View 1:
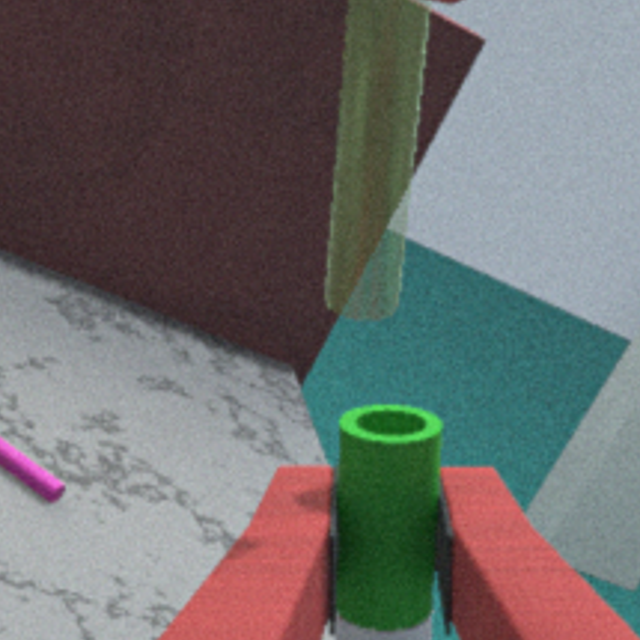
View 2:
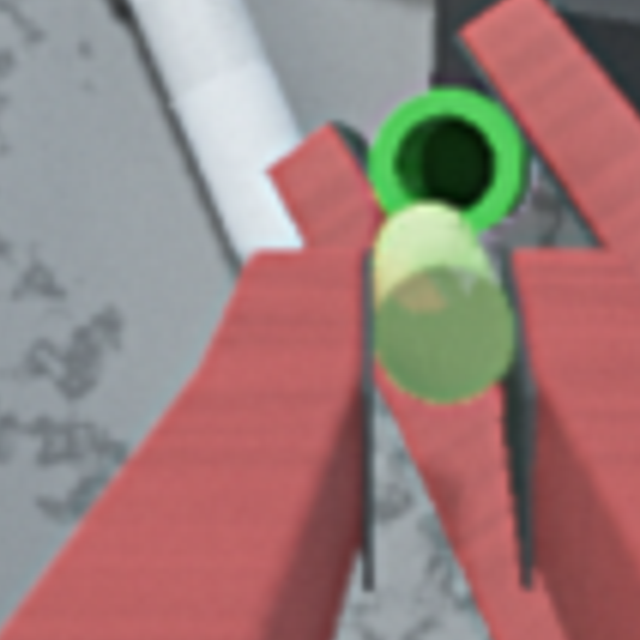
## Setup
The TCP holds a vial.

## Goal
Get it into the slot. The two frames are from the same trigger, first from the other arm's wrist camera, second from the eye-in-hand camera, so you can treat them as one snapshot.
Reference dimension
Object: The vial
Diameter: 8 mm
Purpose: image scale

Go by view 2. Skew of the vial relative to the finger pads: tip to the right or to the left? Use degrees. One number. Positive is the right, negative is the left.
0

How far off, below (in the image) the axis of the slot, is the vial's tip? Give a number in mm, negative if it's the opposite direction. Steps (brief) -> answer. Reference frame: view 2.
Tip at (427, 257), slot at (445, 165)
Gap along the axis ≈ 15.6 mm
Pushed straight in, it lands at (443, 250)
Its miss has a component of 85.4 px toward the bottom of the picture
Scale that way ≈ 12.38 px/mm
Offset = 85.4 / 12.38 = 6.9 mm
So: 6.9

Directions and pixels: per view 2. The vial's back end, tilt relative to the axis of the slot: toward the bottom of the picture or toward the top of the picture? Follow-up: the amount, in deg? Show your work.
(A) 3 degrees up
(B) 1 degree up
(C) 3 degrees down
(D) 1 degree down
Tip at (427, 257)
50 mm back along its center line: (443, 329)
If it were straight, that would be at (353, 289)
The difference has a component of 40.6 px toward the bottom of the picture
At about 17.32 px/mm, that's 40.6 / 17.32 = 2.3 mm
Its back end leans asin(2.3 / 50) = 3° that way, so its tip points toward the top of the picture
So: C

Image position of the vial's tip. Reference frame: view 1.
(361, 307)

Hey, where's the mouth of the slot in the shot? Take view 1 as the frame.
(391, 422)

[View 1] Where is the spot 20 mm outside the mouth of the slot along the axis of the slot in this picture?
(397, 256)

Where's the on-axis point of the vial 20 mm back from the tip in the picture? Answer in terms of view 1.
(377, 126)

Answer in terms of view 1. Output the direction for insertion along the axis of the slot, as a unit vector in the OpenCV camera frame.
[-0.04, 0.92, 0.39]

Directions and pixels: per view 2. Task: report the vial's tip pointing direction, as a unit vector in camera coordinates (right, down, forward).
[-0.02, -0.07, 1.00]

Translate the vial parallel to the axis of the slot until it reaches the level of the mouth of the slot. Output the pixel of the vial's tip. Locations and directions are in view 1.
(357, 439)

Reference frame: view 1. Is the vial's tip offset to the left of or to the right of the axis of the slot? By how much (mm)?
3.8 mm left

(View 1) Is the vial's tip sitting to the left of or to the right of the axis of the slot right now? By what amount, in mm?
3.8 mm left

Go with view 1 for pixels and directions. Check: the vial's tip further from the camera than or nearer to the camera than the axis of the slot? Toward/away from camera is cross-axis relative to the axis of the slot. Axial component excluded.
nearer

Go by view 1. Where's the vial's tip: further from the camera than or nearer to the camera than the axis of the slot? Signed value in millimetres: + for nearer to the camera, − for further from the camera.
5.7
